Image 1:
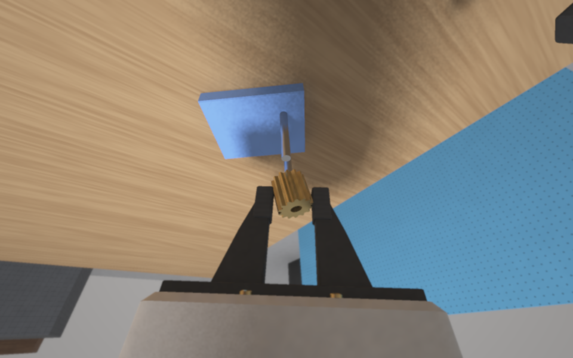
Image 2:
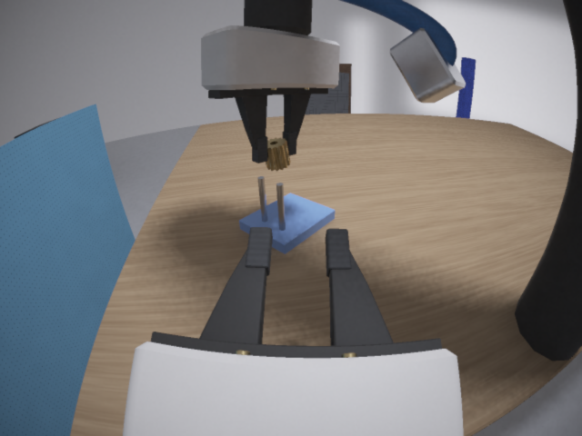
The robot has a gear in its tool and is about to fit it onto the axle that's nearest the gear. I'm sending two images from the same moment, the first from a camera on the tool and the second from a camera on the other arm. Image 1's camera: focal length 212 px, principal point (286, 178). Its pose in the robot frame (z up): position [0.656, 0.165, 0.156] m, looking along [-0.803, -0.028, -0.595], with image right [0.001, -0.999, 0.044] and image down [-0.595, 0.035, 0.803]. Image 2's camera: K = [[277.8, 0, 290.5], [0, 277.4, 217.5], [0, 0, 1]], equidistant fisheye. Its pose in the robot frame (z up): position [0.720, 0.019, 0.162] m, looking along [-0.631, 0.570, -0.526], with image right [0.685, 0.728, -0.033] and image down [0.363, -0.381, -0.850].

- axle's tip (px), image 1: (286, 158)
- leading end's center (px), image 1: (287, 180)
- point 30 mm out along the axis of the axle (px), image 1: (288, 196)
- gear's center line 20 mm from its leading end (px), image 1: (295, 207)
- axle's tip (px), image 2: (279, 184)
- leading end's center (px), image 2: (278, 164)
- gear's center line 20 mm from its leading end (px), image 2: (274, 143)
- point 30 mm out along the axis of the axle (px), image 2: (277, 151)
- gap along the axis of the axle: 18 mm
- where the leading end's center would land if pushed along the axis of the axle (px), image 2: (279, 184)
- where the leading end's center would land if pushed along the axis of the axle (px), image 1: (286, 158)
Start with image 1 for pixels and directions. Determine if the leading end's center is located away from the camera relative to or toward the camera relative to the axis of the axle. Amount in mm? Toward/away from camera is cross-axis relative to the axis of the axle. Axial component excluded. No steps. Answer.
0 mm
